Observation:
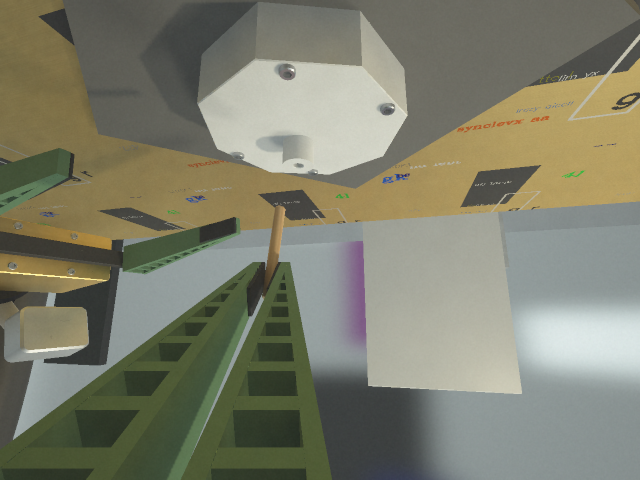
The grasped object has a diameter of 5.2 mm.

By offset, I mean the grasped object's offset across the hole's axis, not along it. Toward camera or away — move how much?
13.3 mm away from the camera.
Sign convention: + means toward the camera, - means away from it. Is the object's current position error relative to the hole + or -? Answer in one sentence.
The error is +.
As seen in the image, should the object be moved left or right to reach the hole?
Right
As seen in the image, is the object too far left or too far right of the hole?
Too far left
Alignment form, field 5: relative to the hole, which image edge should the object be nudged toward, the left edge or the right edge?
Right edge
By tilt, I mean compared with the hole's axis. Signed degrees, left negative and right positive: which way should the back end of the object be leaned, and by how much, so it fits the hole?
+6°
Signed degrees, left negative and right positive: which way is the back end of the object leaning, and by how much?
-6°
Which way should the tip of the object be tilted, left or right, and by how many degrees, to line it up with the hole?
Left, 6 degrees
